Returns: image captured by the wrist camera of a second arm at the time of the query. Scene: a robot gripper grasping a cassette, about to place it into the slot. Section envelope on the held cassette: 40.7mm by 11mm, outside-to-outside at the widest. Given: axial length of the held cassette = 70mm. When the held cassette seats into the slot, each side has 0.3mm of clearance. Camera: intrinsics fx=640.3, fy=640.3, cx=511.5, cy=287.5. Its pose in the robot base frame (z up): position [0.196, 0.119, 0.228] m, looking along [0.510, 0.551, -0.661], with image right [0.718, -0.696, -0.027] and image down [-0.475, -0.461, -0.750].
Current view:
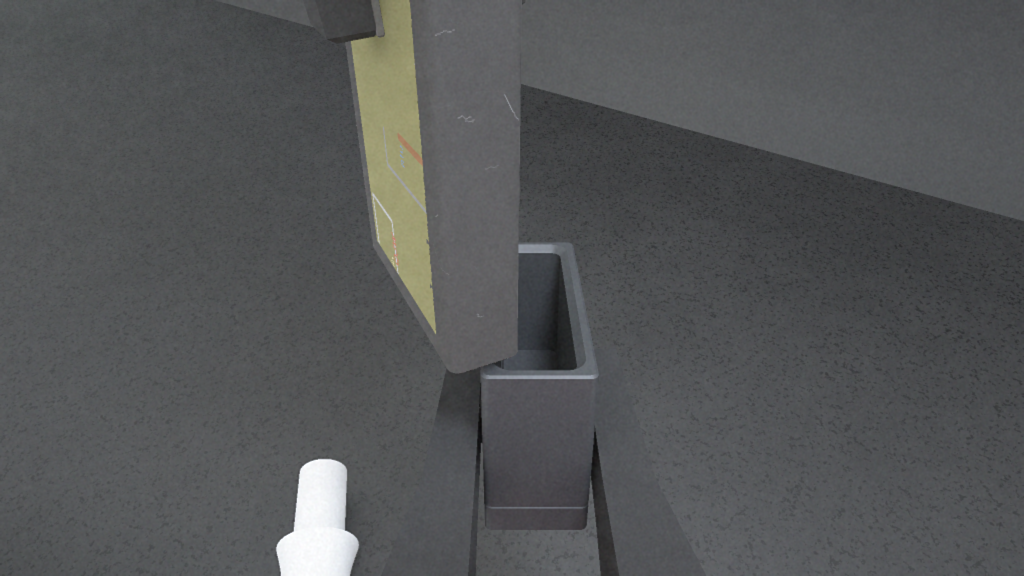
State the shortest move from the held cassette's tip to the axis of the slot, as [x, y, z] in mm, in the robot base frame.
[14.9, -8.4, -1.4]
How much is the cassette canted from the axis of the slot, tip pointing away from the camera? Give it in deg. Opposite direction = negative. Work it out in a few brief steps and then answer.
Tip at [437, 299]
30 mm back along its center line: [424, 127]
If it were straight, that would be at [426, 120]
The difference has a component of 5.7 px nearer to the camera
At about 1.83 px/mm, that's 5.7 / 1.83 = 3.1 mm
Its tail end leans asin(3.1 / 30) = 6° that way, so its tip points further from the camera
So: 6
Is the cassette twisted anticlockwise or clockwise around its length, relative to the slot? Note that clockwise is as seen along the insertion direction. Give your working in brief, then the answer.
Across its tip, its midline runs from [414, 305] to [459, 293]
Matched to the slot, that would run from [413, 298] to [461, 299]
So it's rolled about 26° anticlockwise
So: anticlockwise
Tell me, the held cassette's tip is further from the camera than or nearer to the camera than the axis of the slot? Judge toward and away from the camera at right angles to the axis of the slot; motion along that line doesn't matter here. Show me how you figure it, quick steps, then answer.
Tip at [437, 299], slot at [534, 296]
Gap along the axis ≈ 2.1 mm
Pushed straight in, it lands at [438, 309]
Its miss has a component of 10.8 px nearer to the camera
Scale that way ≈ 2.88 px/mm
Offset = 10.8 / 2.88 = 3.8 mm
So: nearer
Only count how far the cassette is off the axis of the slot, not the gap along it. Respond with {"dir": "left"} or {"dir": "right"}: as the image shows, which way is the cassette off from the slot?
{"dir": "left"}
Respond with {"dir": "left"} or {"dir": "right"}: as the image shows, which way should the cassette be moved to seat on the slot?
{"dir": "right"}
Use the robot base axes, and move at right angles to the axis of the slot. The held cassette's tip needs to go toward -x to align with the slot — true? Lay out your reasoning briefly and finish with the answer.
Move to the right ≈ 16.8 mm, along [0.75, -0.66, -0.04]
Move further from the camera ≈ 3.7 mm, along [0.64, 0.73, -0.22]
x: 16.8 × 0.75 + 3.7 × 0.64 = 15.0 mm
So: no
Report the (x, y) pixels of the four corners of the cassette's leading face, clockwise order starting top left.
[381, 251], [422, 242], [507, 358], [457, 374]
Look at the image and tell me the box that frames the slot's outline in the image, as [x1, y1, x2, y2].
[500, 247, 578, 365]
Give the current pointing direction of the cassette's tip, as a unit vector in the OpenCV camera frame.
[-0.01, 0.82, 0.57]
